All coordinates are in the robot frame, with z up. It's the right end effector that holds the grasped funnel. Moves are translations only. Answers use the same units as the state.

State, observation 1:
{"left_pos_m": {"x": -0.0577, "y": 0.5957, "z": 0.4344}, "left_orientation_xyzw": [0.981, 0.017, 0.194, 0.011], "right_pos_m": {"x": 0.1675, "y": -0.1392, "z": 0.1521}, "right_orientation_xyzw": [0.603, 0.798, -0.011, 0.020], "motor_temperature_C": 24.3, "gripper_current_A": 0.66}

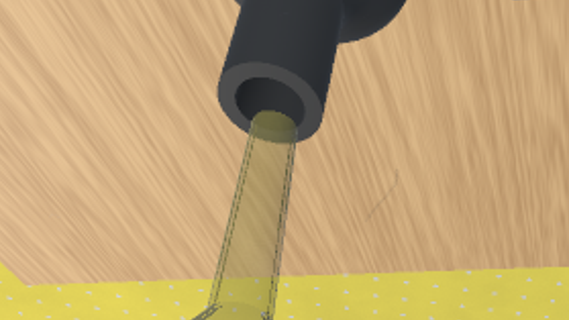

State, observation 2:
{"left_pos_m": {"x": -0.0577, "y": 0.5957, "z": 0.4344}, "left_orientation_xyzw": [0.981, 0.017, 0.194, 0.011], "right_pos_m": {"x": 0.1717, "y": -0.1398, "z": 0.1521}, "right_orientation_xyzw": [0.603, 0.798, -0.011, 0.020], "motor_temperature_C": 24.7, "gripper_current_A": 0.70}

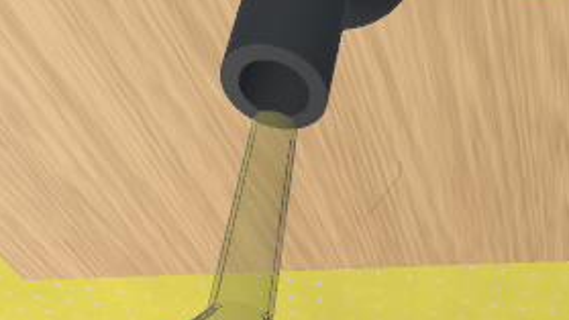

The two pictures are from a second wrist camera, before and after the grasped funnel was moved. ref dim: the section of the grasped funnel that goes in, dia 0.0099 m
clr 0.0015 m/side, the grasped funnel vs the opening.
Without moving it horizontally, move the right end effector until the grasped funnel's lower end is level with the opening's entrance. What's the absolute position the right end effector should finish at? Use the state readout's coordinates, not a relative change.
{"x": 0.1717, "y": -0.1398, "z": 0.1423}
